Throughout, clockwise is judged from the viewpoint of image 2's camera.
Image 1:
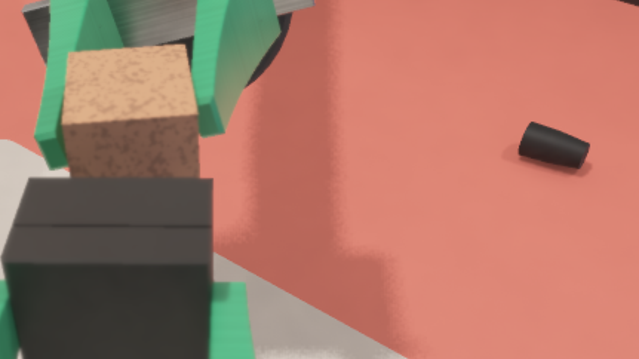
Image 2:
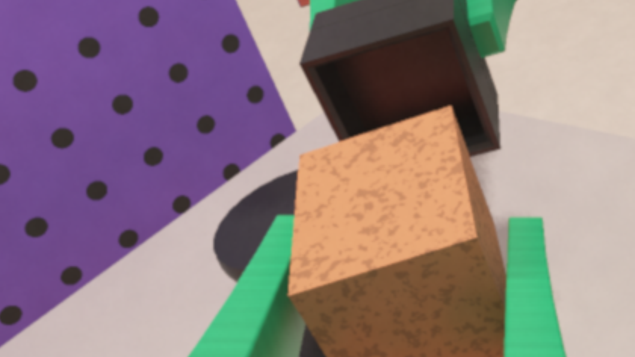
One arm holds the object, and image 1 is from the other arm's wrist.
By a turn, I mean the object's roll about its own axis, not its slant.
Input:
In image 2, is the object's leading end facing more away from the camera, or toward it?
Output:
away

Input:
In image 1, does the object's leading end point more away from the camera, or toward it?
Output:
toward

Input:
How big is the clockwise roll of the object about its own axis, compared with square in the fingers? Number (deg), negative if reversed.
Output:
-15
